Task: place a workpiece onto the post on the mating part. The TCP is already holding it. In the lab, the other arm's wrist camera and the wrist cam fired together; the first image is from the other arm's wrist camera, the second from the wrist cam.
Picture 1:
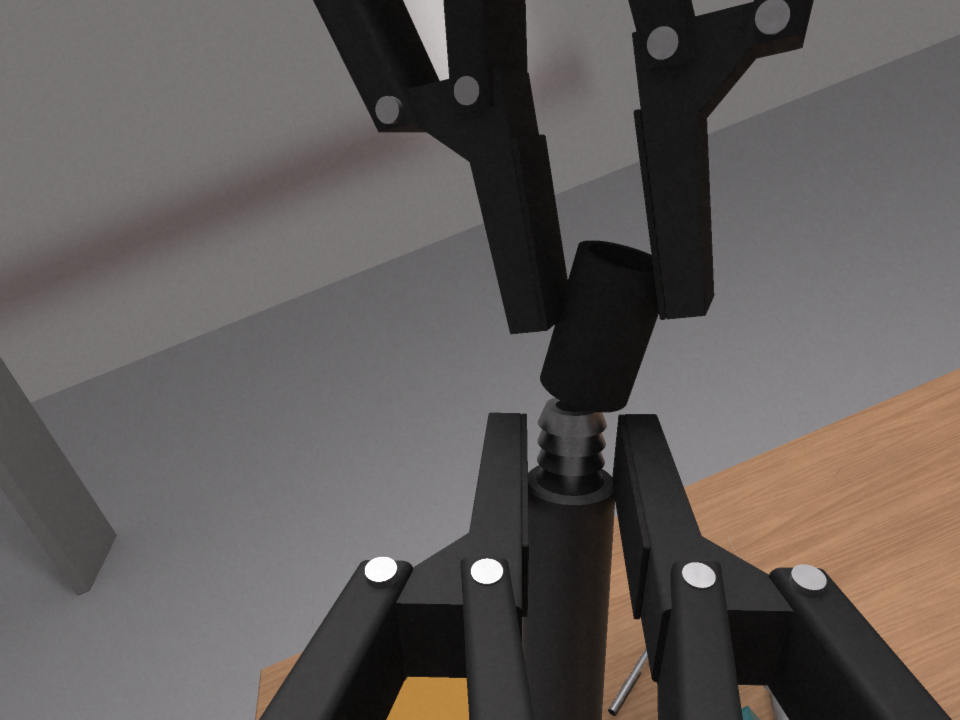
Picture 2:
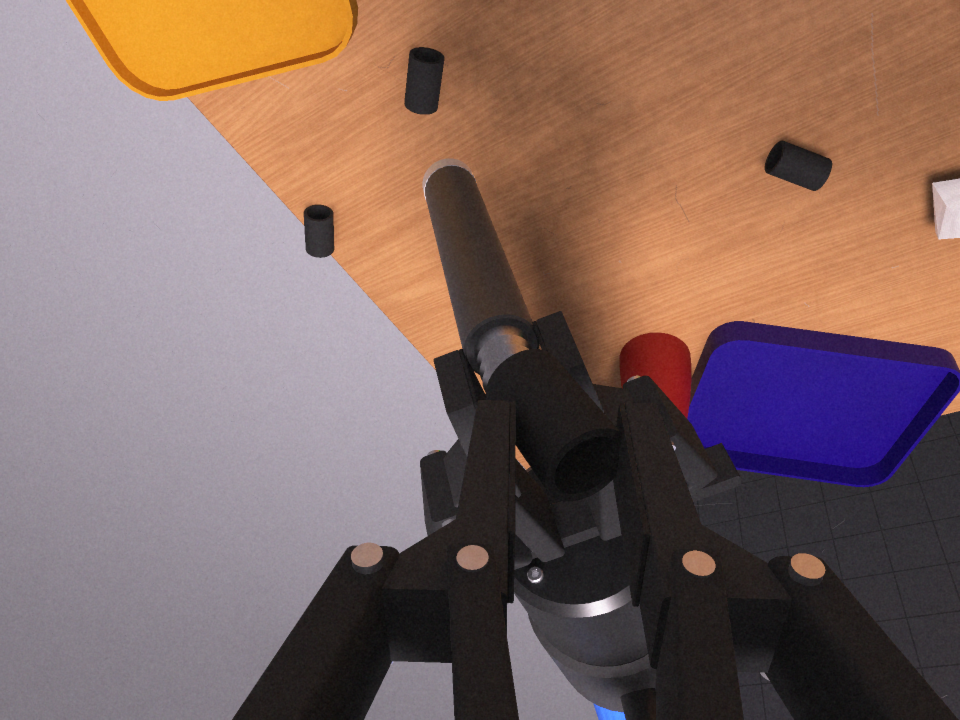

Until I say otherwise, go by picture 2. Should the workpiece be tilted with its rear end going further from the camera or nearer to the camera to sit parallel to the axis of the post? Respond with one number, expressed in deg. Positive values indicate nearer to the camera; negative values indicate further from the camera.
6
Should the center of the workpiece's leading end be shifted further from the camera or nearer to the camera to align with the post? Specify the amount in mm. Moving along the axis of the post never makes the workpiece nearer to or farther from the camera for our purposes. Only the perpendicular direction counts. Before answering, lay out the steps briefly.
Picture 2: leading end at (522, 382), post at (515, 388)
Picture 1: leading end at (583, 389), post at (572, 405)
Let g be the gap along the axis, d the offset away from picture 2's camera, and s the offset to the right in picture 2
s ≈ 1.9 mm
In picture 2 it looks -0.7 mm out along the axis: 0.62 g + 0.78 d - 0.01 s = -0.7
In picture 1 it looks 3.1 mm out along the axis: 0.93 g - 0.37 d + 0.01 s = 3.1
Solving: g = 2.3 mm, d = -2.7 mm
=> Further, 2.7 mm
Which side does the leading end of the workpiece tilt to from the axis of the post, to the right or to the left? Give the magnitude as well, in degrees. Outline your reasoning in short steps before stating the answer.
Leading end at (522, 382)
20 mm back along its center line: (568, 441)
If it were straight, that would be at (543, 444)
The difference has a component of 24.5 px to the right
At about 5.25 px/mm, that's 24.5 / 5.25 = 4.7 mm
Its rear end leans asin(4.7 / 20) = 14° that way, so its leading end points to the left
=> Left, 14°
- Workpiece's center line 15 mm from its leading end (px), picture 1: (605, 319)
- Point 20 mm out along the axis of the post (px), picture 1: (576, 303)
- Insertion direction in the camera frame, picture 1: [0.00, 0.95, 0.31]
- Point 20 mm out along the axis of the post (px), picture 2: (534, 449)
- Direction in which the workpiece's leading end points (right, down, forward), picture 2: [-0.40, -0.54, 0.74]
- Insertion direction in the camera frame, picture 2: [-0.16, -0.56, 0.82]
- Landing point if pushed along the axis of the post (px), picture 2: (520, 376)
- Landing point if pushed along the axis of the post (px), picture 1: (582, 400)
